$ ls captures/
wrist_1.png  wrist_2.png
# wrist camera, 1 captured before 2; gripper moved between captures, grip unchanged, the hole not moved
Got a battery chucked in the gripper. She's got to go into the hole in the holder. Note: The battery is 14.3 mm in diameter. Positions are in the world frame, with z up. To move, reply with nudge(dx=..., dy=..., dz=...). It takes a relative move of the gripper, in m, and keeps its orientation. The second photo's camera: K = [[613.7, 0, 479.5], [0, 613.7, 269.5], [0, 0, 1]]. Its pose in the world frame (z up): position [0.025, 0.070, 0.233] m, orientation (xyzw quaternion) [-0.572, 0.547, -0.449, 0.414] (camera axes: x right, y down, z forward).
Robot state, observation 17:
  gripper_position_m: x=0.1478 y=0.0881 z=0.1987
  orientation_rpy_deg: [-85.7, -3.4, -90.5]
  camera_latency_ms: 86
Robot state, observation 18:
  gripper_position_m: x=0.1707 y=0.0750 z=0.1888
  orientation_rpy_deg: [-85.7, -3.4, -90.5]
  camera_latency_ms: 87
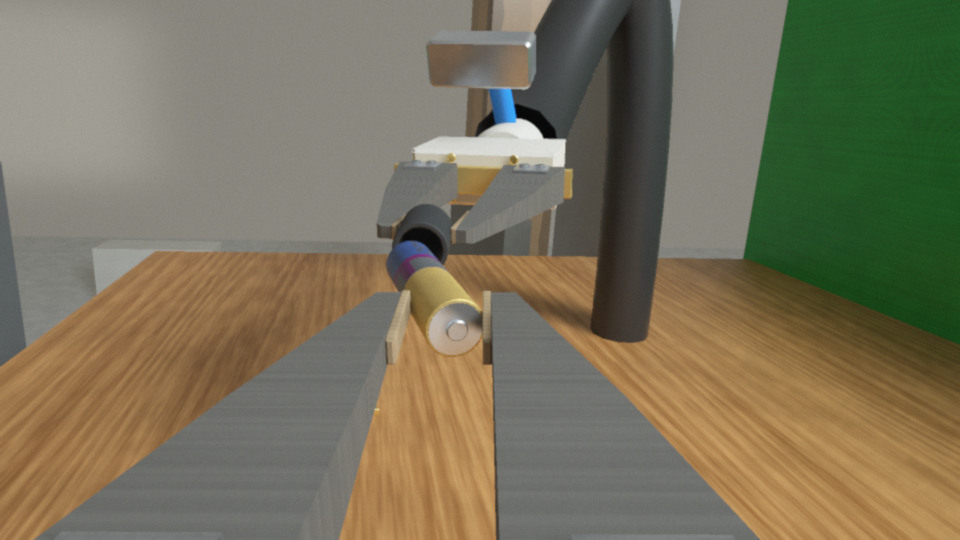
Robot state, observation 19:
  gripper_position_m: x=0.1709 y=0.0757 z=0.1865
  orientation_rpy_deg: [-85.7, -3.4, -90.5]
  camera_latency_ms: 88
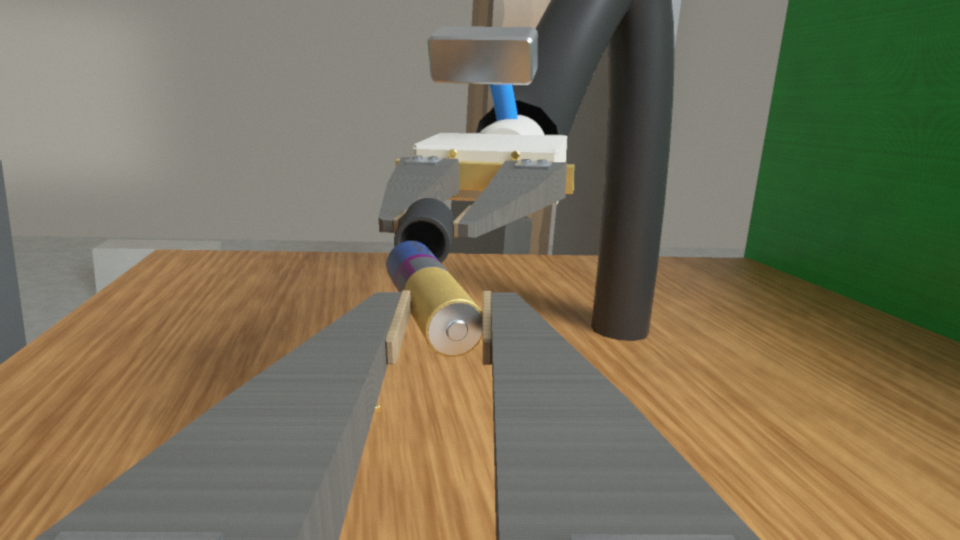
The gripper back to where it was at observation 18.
nudge(dx=-0.0002, dy=-0.0007, dz=0.0023)
